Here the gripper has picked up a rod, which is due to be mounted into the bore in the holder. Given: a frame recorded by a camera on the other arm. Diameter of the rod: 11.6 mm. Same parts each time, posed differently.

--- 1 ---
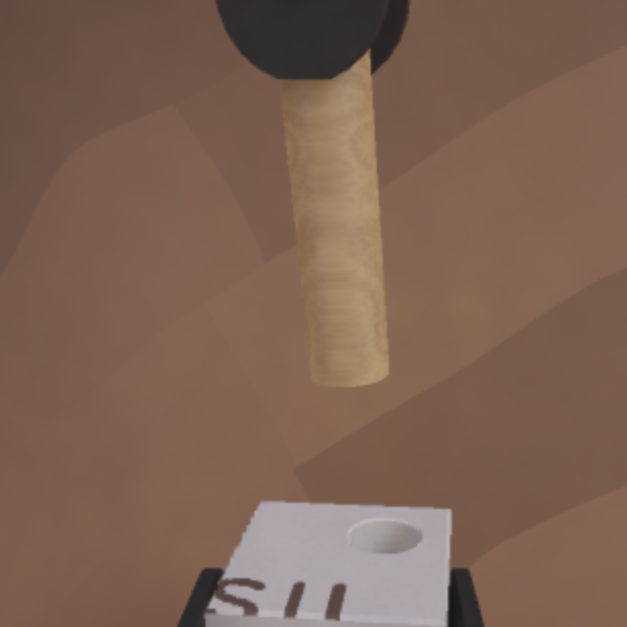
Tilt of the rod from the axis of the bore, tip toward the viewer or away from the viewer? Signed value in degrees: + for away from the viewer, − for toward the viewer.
0
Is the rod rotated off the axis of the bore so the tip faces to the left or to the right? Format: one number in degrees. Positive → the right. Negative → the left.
4
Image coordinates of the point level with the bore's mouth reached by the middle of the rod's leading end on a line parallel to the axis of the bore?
(353, 533)

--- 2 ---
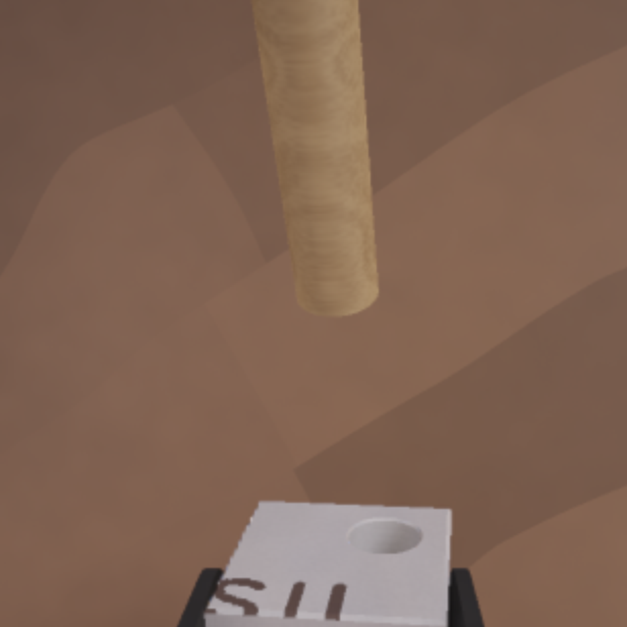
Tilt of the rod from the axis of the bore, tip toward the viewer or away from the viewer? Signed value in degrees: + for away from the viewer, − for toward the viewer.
19
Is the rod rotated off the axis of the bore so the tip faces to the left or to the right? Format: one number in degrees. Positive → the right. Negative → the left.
4
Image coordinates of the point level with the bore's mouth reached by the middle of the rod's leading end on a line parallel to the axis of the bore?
(343, 533)

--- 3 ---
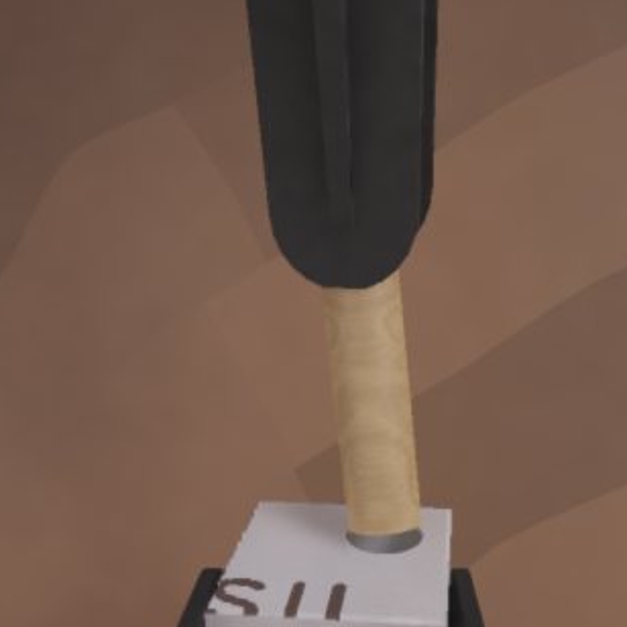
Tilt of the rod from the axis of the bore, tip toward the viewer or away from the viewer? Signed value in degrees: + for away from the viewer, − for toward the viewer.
-13
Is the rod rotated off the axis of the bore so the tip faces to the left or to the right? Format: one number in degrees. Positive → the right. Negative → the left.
6
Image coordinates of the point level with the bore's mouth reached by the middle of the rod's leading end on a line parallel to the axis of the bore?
(385, 539)

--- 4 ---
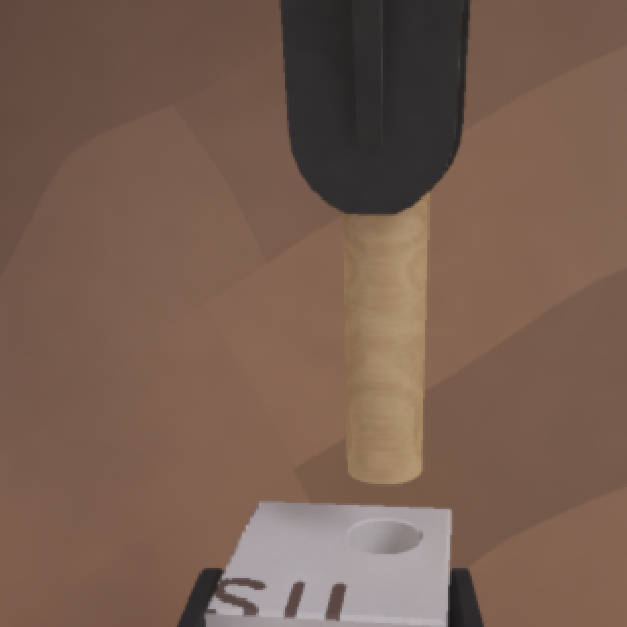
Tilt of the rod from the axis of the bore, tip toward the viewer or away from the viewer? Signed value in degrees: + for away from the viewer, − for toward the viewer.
0
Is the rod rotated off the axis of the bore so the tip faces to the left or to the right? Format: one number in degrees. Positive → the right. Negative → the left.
0
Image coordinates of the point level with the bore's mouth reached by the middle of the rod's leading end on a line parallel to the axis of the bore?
(384, 535)

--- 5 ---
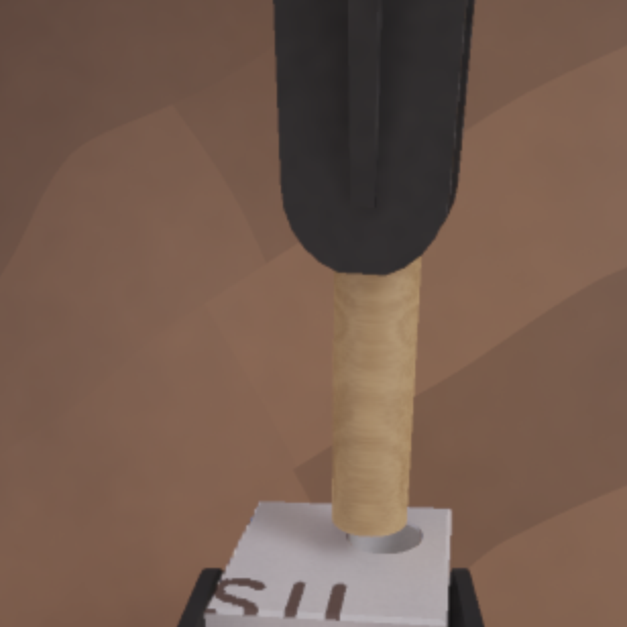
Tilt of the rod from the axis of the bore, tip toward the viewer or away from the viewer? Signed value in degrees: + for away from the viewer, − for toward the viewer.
0
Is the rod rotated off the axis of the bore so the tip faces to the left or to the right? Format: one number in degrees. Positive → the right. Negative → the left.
-2
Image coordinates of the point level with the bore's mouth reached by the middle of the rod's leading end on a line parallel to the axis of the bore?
(369, 548)

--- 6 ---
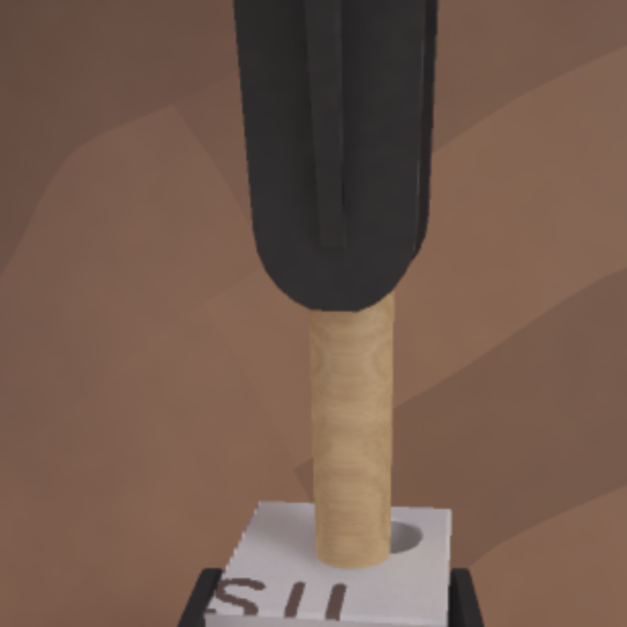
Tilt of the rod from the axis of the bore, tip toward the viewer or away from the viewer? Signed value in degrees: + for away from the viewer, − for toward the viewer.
-4
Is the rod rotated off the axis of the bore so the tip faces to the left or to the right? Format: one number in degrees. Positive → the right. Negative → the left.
-1
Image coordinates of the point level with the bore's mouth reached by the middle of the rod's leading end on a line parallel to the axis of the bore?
(352, 555)

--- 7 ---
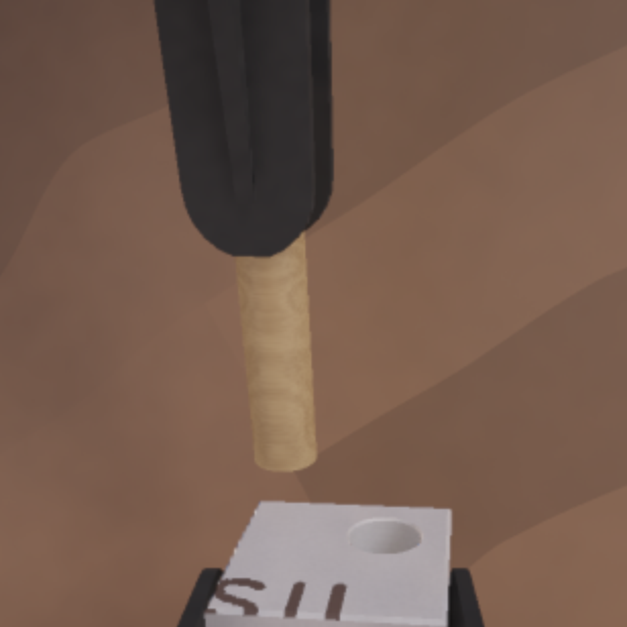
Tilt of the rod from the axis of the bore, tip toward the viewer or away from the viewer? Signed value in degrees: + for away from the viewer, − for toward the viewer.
3
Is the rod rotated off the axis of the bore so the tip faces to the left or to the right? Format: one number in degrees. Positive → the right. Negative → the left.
1
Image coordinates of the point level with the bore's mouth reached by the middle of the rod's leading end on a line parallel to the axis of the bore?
(286, 472)

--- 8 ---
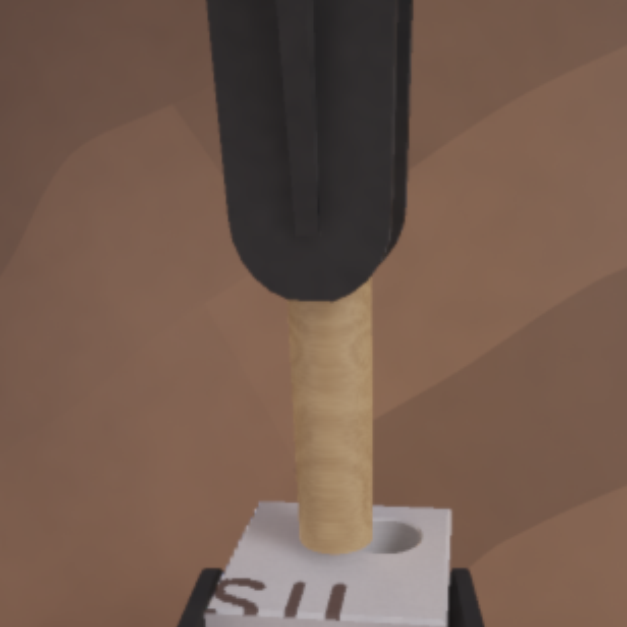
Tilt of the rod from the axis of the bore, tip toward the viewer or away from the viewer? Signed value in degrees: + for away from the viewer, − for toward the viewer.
0
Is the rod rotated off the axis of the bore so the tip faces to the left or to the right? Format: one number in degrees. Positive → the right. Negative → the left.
0
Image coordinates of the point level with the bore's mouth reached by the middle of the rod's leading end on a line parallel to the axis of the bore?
(336, 545)
